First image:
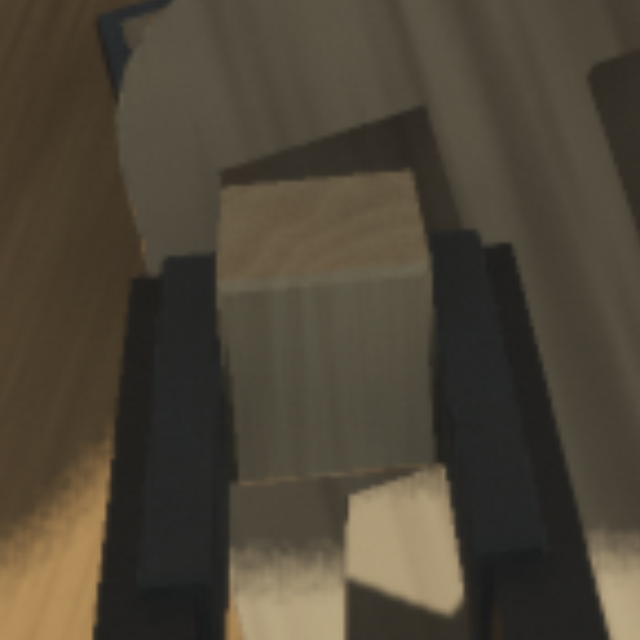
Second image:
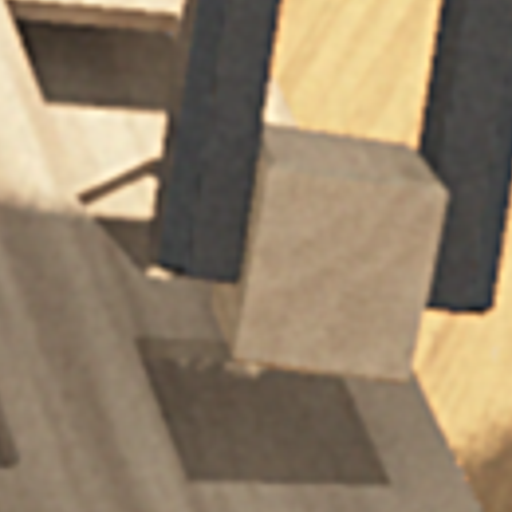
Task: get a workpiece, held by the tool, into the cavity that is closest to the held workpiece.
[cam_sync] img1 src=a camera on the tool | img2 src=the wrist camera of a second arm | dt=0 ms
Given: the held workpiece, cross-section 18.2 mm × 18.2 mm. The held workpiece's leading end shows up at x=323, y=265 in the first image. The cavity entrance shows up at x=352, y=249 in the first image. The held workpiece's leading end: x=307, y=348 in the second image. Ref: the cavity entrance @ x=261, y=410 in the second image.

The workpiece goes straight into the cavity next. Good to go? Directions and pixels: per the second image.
No. Swing the workpiece's back end 9.2° right and 18.9° towards the camera, pivoting on its leading end. Roll it 13.2° counterclockwise, as seen from its back end. Move the workpiece 2.2 mm left. Then guide it straight in.

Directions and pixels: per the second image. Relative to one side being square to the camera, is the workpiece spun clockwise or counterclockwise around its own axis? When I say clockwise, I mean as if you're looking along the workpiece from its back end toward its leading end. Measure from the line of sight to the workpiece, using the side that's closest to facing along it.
Counterclockwise
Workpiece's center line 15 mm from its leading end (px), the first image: x=328, y=342
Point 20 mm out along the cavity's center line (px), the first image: x=343, y=267
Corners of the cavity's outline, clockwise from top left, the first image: x=214, y=172, x=424, y=104, x=493, y=328, x=276, y=399
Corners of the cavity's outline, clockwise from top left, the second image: x=131, y=336, x=329, y=345, x=393, y=486, x=187, y=481
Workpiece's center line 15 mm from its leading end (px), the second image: x=334, y=209
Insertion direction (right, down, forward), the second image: [-0.31, 0.78, 0.55]
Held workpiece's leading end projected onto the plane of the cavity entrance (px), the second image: x=284, y=410
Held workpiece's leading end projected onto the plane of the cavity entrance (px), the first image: x=328, y=258

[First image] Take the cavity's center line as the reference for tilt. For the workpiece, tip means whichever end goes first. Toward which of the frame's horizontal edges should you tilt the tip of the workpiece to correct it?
Toward the bottom edge

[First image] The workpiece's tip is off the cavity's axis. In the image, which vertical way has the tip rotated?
Up

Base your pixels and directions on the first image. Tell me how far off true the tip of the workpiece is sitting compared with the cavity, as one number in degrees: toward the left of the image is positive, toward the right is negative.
5.2°

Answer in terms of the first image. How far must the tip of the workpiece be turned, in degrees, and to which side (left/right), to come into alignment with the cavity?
5.2 degrees, right
